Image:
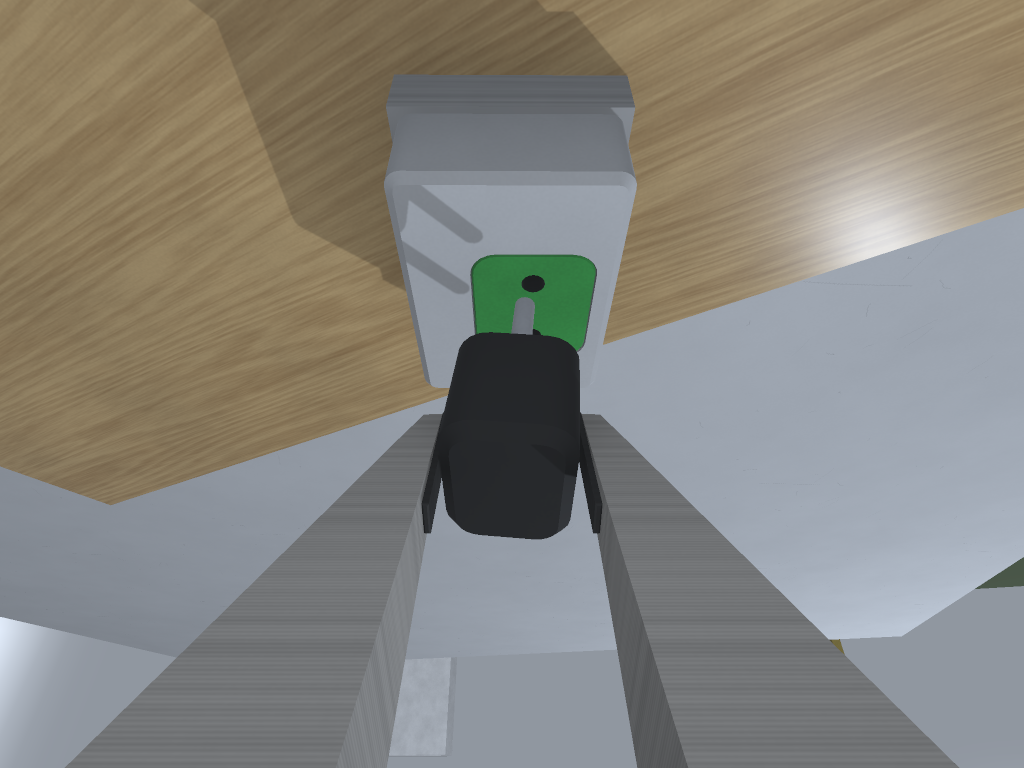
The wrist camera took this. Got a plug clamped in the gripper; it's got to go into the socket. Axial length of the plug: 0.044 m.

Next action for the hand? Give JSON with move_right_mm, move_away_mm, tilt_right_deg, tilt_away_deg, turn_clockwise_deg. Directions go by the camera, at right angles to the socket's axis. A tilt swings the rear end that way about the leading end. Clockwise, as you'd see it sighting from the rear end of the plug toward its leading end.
{"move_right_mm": 2.0, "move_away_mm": 4.2, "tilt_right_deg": 4, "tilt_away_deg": 11, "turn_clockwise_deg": 0}
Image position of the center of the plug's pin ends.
(524, 337)
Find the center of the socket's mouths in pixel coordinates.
(531, 311)
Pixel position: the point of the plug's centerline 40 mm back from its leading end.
(508, 475)
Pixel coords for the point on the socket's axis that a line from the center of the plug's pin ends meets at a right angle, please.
(532, 348)
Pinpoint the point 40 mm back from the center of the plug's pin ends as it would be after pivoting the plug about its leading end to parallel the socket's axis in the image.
(526, 496)
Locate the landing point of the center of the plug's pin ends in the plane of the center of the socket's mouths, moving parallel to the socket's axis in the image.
(523, 299)
